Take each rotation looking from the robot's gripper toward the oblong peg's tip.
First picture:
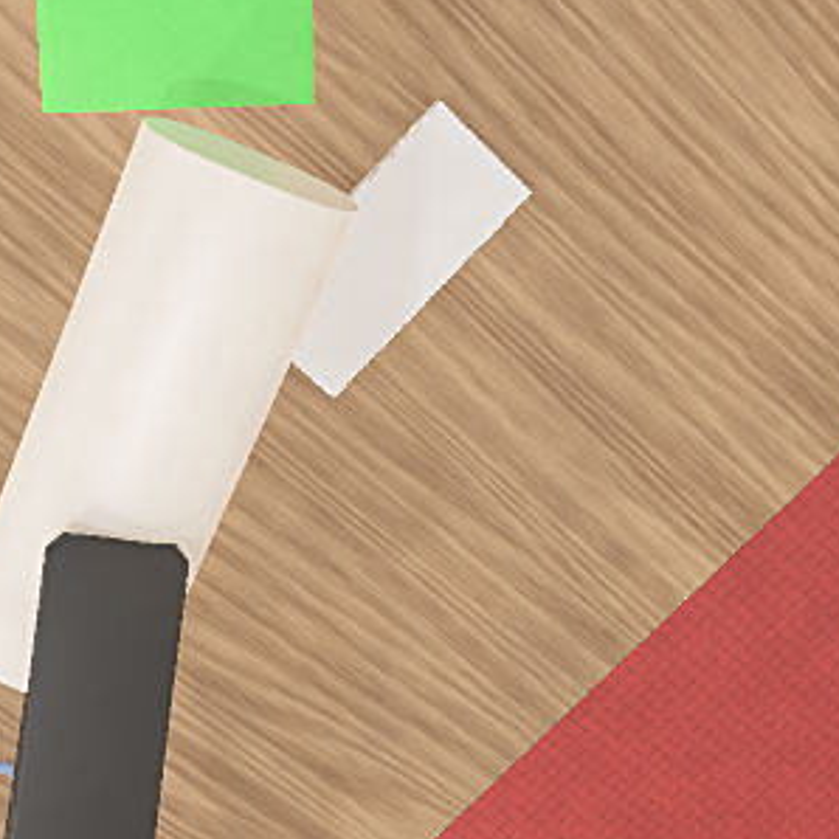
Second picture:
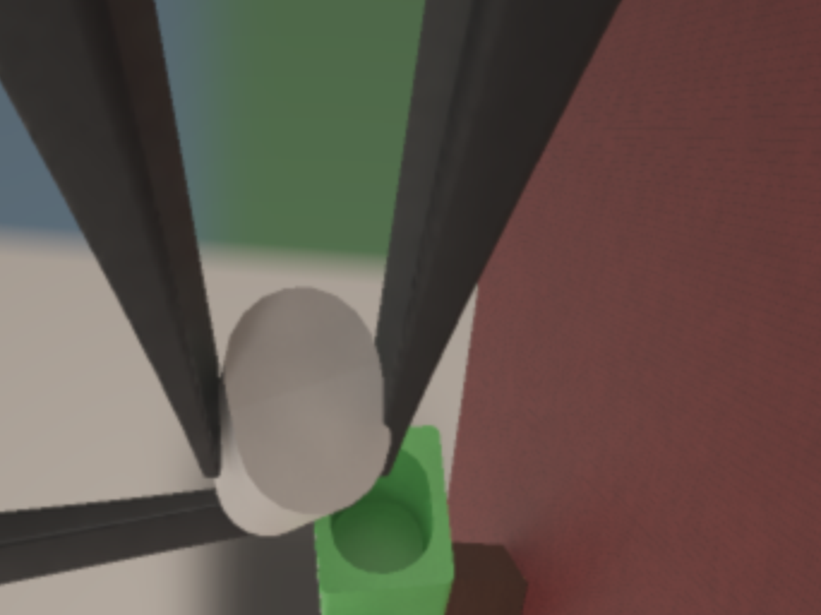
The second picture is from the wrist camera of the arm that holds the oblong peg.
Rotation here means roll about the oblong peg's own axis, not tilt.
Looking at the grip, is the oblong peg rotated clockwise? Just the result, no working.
No

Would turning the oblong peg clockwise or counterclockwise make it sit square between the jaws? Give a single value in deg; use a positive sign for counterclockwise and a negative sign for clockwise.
-11
